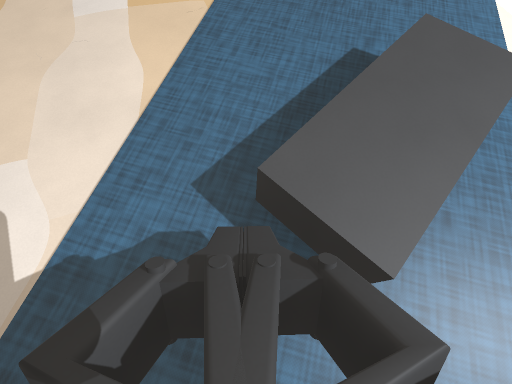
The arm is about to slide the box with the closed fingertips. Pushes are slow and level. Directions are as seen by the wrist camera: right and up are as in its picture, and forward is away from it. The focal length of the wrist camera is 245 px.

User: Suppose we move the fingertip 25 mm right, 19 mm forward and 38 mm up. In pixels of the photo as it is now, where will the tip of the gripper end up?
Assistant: (306, 149)

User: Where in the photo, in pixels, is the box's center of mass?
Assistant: (396, 130)

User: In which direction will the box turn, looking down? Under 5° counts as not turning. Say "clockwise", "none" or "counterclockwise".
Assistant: clockwise
